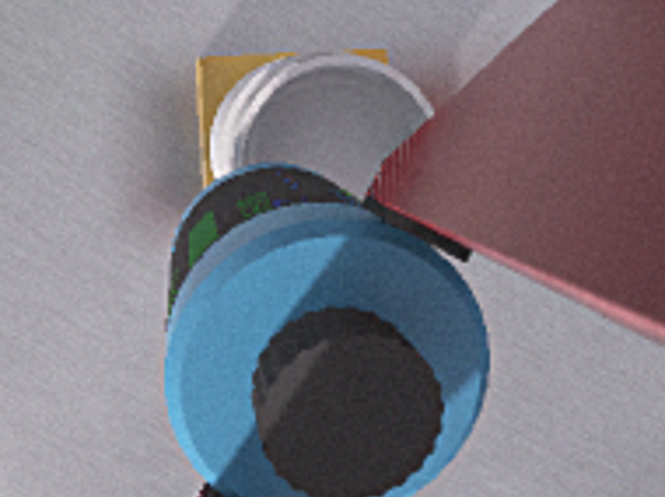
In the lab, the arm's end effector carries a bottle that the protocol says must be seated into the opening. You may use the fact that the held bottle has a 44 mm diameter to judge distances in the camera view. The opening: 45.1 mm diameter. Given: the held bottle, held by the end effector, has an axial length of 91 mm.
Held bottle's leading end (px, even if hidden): [270, 260]
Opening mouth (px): [342, 163]
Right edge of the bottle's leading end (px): [359, 257]
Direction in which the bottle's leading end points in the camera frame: [-0.11, -0.04, 0.99]
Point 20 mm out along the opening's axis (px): [363, 172]
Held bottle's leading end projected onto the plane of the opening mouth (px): [269, 257]
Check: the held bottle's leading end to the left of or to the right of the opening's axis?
Left
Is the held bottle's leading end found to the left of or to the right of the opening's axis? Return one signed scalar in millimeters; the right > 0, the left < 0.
-16.6
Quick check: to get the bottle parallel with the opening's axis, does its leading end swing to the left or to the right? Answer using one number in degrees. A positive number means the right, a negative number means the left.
-1
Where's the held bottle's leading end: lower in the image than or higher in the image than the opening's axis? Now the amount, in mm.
21.0 mm lower
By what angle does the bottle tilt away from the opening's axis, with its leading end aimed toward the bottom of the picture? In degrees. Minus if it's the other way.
-1
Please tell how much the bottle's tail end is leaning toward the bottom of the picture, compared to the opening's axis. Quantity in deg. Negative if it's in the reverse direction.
1
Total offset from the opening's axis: 26.8 mm
